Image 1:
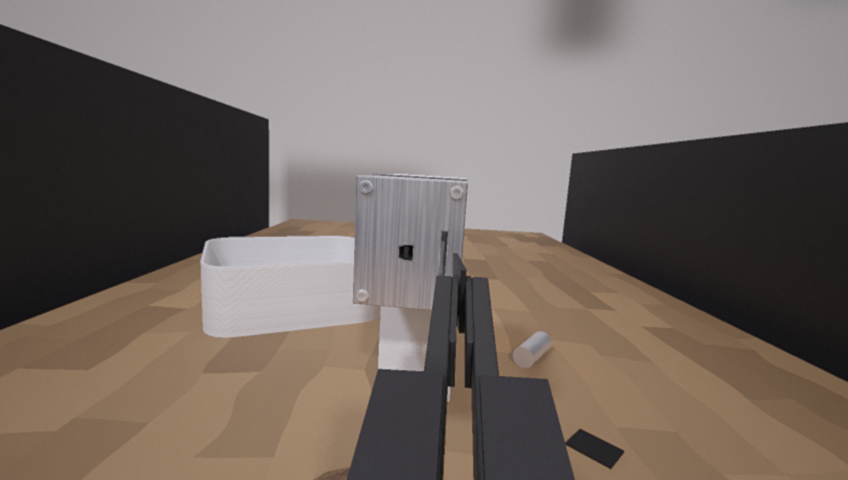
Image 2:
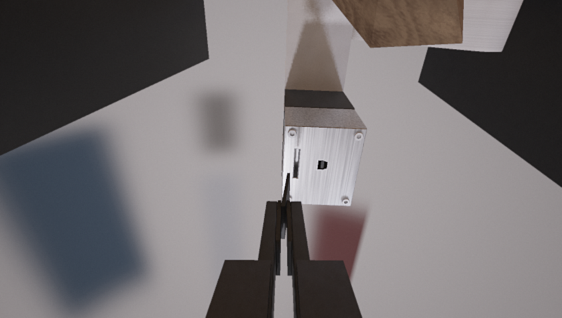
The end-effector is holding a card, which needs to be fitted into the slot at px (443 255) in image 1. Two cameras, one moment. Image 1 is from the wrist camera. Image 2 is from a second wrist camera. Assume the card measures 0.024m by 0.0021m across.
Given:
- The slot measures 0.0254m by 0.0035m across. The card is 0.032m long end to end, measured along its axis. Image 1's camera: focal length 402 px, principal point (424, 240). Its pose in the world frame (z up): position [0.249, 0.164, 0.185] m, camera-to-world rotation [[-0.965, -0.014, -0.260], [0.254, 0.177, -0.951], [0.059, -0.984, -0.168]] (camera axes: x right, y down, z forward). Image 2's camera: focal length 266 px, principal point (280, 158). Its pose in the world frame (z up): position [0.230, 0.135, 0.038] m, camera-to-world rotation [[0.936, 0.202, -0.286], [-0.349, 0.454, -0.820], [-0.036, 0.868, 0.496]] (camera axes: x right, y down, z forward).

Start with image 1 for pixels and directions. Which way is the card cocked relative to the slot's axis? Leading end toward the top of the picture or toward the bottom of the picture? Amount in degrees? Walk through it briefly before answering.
Leading end at (454, 279)
30 mm back along its center line: (462, 300)
If it were straight, that would be at (453, 300)
The difference has a component of 0.4 px toward the top of the picture
At about 2.61 px/mm, that's 0.4 / 2.61 = 0.2 mm
Its back end leans asin(0.2 / 30) = 0° that way
Final answer: 0 degrees

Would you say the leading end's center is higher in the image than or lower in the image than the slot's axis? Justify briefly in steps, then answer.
Leading end at (454, 279), slot at (443, 255)
Gap along the axis ≈ 35.9 mm
Pushed straight in, it lands at (455, 262)
Its miss has a component of 6.7 px toward the bottom of the picture
Scale that way ≈ 1.85 px/mm
Offset = 6.7 / 1.85 = 3.6 mm
Final answer: lower

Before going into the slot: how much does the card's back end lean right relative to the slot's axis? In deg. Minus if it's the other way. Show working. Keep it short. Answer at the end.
Leading end at (454, 279)
30 mm back along its center line: (462, 300)
If it were straight, that would be at (453, 300)
The difference has a component of 8.3 px right
At about 2.72 px/mm, that's 8.3 / 2.72 = 3.1 mm
Its back end leans asin(3.1 / 30) = 6° that way, so its leading end points left
Final answer: 6
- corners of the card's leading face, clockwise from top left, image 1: (452, 253), (457, 253), (456, 305), (451, 305)
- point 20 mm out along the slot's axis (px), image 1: (441, 263)
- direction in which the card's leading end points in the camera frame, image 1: [-0.02, -0.16, 0.99]
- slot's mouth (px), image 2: (296, 164)
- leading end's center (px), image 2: (288, 188)
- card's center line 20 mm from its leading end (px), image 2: (285, 208)
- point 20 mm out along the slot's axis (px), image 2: (297, 178)
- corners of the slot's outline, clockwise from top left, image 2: (295, 149), (299, 149), (297, 178), (293, 177)
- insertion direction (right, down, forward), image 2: [0.02, -0.50, 0.87]
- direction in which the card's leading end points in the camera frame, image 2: [0.12, -0.50, 0.86]
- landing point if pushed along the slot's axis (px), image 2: (288, 160)

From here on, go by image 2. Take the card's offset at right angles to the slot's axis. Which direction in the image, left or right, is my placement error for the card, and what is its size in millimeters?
Left, 6.2 mm

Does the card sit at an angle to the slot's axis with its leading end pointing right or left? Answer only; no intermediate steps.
right
